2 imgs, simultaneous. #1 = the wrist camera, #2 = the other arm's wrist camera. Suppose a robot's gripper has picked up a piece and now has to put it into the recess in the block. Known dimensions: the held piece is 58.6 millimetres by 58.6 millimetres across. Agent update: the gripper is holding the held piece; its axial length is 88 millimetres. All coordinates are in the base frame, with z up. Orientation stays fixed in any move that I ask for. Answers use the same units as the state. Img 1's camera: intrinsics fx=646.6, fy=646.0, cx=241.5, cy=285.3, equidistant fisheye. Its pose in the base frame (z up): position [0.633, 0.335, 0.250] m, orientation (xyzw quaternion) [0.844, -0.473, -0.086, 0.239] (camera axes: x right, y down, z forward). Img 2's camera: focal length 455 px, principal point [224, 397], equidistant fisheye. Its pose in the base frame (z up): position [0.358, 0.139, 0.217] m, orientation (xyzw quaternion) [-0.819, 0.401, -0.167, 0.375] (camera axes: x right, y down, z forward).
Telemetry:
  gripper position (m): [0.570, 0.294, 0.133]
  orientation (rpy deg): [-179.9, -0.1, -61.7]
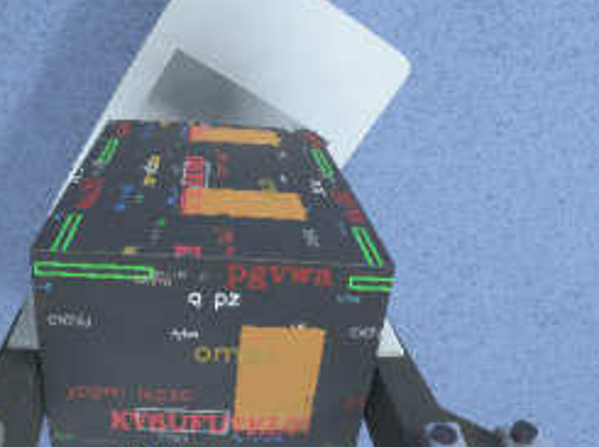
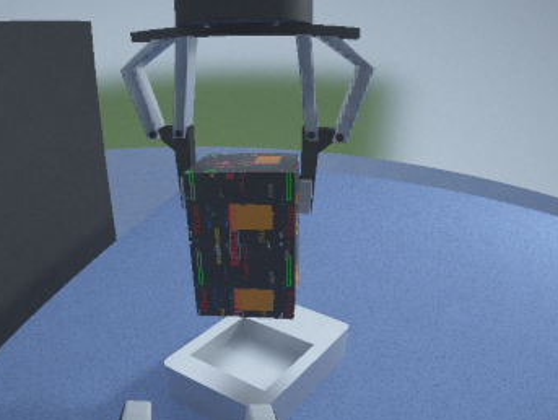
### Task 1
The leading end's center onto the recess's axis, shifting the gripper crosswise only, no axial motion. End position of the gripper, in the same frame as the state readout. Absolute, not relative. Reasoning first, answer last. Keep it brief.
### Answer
Now at [0.570, 0.294, 0.133]
Move by [0.001, -0.001, 0.000]
x: 0.570 + 0.001 = 0.571
y: 0.294 - 0.001 = 0.293
z: 0.133 + 0.000 = 0.133
Answer: [0.571, 0.293, 0.133]
